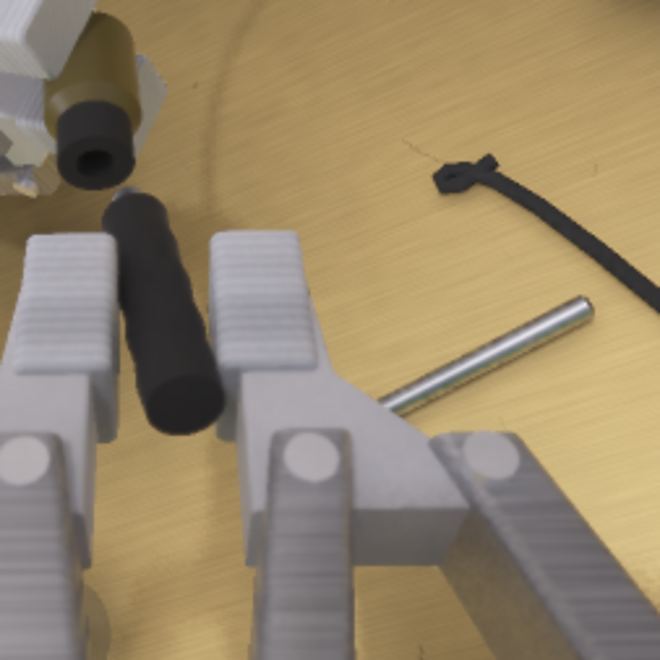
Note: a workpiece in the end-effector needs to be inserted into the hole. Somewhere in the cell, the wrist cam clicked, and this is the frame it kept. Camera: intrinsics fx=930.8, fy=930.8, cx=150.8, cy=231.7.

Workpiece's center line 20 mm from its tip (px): [154, 291]
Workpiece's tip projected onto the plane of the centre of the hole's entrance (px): [128, 195]
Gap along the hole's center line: 0.8 mm

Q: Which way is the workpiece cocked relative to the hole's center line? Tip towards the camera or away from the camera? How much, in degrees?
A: 18° away

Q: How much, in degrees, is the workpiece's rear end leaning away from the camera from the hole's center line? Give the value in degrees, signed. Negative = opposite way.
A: -18
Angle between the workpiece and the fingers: 17°
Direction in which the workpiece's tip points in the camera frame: [-0.16, -0.53, 0.83]
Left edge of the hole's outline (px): [75, 165]
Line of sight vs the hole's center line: 46°

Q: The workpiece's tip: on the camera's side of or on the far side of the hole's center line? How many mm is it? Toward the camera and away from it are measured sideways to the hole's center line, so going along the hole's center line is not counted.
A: 6.3 mm to the far side

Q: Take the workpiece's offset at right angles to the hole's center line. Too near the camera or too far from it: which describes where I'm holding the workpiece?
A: Too far from it.
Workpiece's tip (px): [128, 200]
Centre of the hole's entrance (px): [96, 164]
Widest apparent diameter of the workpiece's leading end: 34 px
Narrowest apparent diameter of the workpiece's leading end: 29 px
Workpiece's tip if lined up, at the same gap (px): [96, 169]
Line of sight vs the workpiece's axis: 31°

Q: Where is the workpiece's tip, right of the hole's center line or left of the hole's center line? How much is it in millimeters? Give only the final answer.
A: 3.7 mm right

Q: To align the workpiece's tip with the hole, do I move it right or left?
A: Left
